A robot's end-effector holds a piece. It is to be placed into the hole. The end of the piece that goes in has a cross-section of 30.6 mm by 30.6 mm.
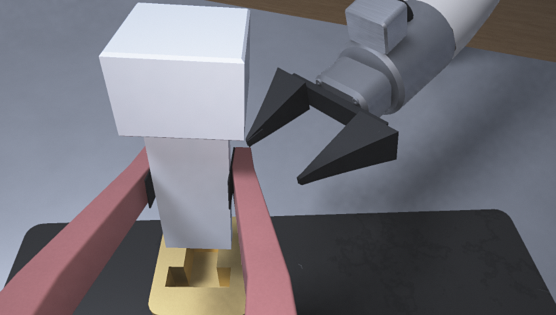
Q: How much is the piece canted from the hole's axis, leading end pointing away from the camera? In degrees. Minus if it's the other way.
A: -7.6
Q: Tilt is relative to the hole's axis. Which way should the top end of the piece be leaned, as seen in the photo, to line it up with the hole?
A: Left
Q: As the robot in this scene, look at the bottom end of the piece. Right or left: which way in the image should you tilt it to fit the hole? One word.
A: right
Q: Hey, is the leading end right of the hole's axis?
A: Yes
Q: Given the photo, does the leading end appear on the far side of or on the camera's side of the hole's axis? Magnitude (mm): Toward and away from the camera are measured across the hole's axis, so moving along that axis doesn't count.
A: Far side, 0.5 mm
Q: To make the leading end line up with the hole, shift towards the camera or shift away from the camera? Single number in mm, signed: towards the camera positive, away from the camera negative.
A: 0.5
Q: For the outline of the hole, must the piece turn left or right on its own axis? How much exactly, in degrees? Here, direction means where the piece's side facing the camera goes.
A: 0.0°
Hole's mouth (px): (201, 257)
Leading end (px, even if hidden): (203, 224)
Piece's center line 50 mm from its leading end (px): (195, 147)
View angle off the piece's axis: 40.2°
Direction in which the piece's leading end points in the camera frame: [-0.06, 0.76, 0.65]
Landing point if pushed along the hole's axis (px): (208, 255)
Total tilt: 8.4°
